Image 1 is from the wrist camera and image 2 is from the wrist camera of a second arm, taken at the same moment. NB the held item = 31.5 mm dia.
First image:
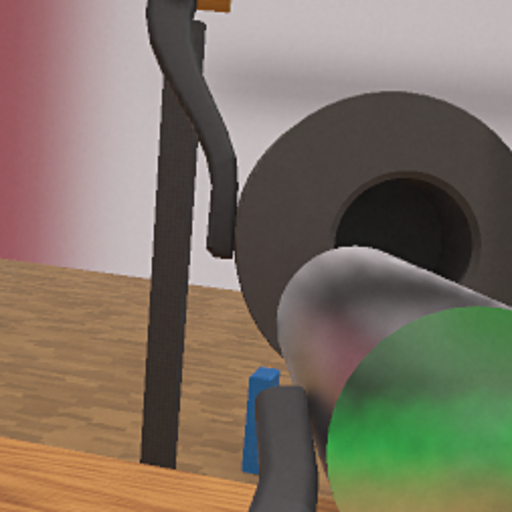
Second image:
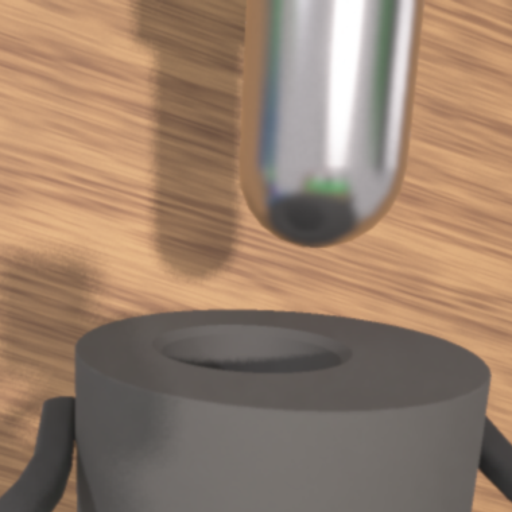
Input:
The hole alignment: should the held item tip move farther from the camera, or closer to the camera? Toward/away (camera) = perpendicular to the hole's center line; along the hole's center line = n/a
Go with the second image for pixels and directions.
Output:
closer

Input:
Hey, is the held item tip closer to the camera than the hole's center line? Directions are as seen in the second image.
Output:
no
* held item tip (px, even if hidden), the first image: [343, 313]
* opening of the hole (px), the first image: [404, 248]
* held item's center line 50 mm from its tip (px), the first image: [382, 354]
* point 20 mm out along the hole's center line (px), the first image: [422, 254]
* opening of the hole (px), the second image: [249, 345]
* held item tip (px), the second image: [314, 246]
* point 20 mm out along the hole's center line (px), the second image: [255, 236]
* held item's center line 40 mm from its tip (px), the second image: [330, 30]
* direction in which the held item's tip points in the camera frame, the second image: [-0.01, 0.97, 0.23]
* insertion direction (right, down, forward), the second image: [-0.01, 0.97, 0.23]
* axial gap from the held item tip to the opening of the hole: 17.0 mm
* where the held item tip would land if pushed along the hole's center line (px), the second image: [308, 328]
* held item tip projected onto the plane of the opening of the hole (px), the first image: [334, 303]
